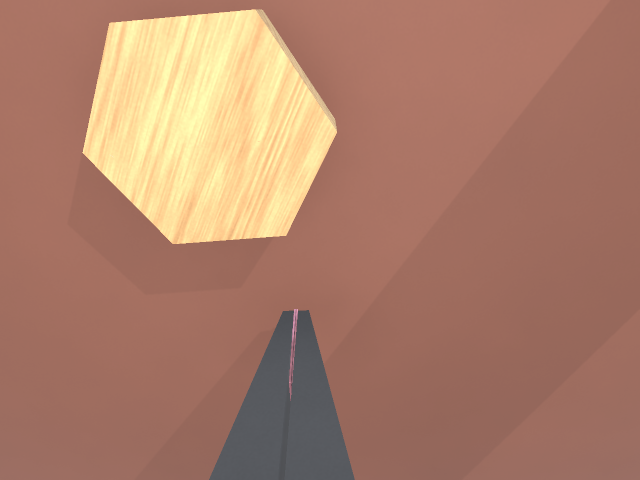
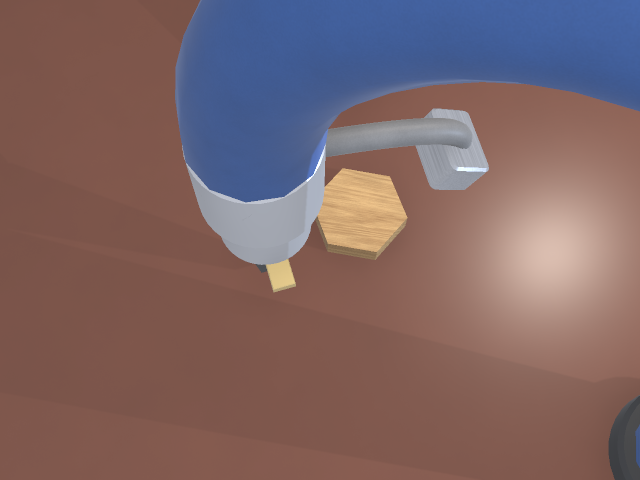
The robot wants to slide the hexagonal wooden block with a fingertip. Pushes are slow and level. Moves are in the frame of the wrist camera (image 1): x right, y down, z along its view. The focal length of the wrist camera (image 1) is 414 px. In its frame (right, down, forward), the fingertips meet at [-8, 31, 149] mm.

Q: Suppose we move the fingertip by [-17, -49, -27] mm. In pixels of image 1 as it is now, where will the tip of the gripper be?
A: [233, 177]

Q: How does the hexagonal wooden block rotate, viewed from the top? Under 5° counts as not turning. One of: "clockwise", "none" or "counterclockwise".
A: none
